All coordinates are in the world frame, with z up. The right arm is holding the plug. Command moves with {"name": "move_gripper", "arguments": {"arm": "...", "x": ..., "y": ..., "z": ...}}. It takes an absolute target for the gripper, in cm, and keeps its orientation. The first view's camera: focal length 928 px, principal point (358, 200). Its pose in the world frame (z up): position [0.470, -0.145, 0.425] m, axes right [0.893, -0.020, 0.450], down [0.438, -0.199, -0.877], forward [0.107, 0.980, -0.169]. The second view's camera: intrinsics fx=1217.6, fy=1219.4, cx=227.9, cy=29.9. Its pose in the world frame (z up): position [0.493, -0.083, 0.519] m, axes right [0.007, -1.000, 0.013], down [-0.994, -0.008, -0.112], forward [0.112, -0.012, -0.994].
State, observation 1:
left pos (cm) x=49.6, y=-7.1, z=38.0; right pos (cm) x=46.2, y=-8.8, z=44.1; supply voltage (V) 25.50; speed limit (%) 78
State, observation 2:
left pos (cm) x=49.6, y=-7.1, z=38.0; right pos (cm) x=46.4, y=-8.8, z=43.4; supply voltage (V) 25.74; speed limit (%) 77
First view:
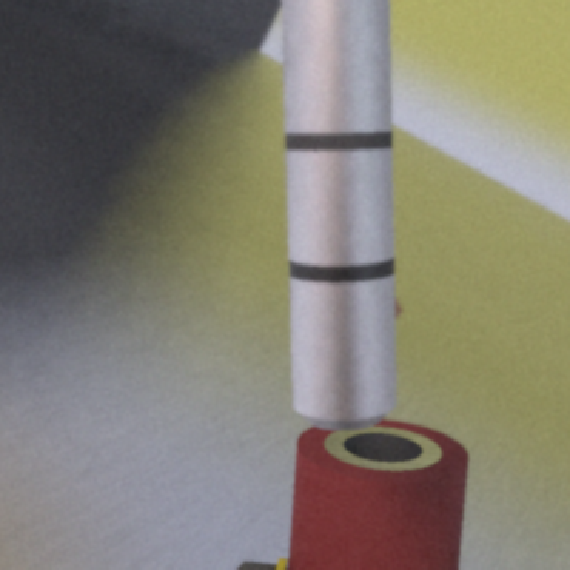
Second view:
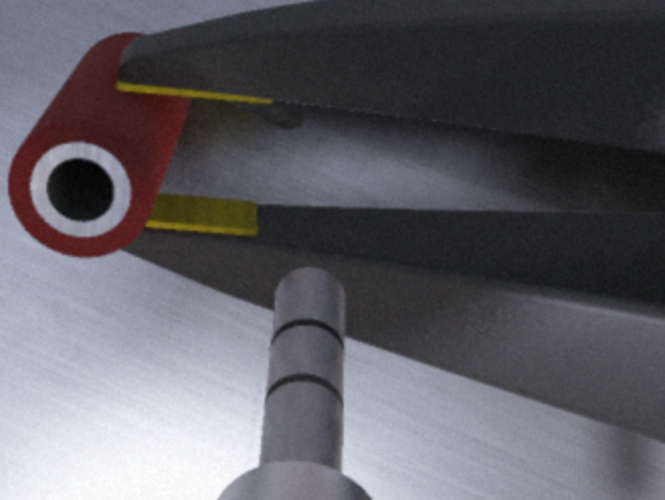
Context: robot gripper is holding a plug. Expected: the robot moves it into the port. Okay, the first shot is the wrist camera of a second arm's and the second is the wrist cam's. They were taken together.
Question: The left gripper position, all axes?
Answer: x=49.6, y=-7.1, z=38.0
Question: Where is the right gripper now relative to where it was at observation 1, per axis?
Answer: x=0.2, y=0.0, z=-0.7
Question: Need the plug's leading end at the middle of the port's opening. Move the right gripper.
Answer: {"name": "move_gripper", "arguments": {"arm": "right", "x": 47.3, "y": -6.5, "z": 42.4}}
